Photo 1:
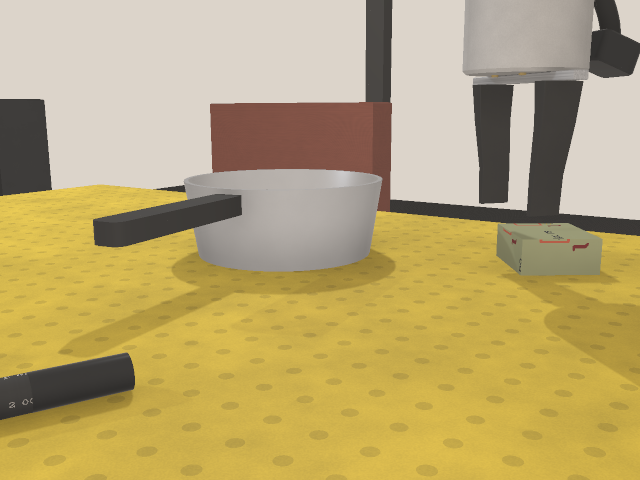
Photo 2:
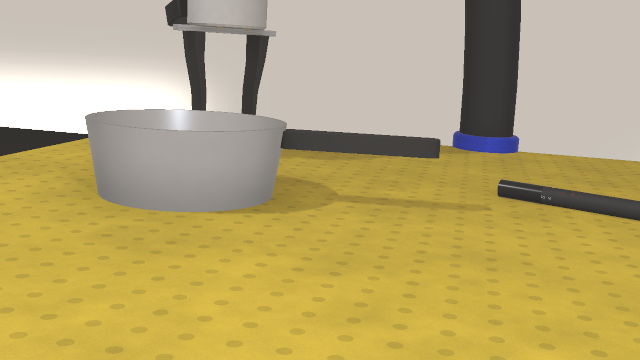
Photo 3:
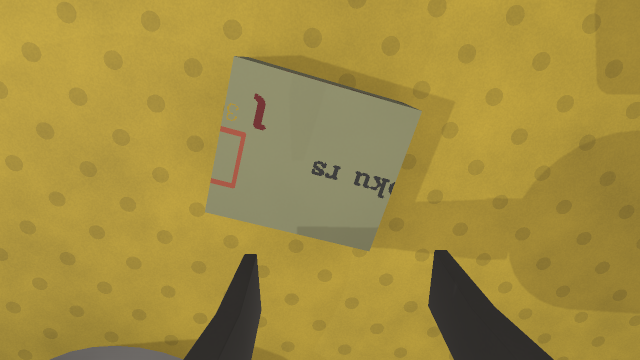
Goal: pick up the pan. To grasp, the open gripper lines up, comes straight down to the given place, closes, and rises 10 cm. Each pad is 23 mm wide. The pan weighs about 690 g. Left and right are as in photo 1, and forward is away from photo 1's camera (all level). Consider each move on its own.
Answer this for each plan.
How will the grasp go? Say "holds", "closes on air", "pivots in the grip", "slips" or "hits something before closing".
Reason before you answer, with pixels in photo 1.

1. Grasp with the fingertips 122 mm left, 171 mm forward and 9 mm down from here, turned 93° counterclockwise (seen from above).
Open fingertips: [312, 193] and [367, 190]
Their height above the table: 37 mm
Way in: a finger hits the pan at [311, 169].
Answer: hits something before closing

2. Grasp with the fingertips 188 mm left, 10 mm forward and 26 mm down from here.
Open fingertips: [249, 235] and [265, 250]
Their height above the table: 20 mm
Way in: clear.
The fingers overlap it by 41 mm from their tips.
Width at the pads: 21 mm
Once gripped, the pads press on it about 25° from head-on.
Weight: about 690 g
Center of mass: [280, 226], 69 mm horizontally from the middle of where it's gripped
That's more twist than the pads can resist.
Answer: pivots in the grip
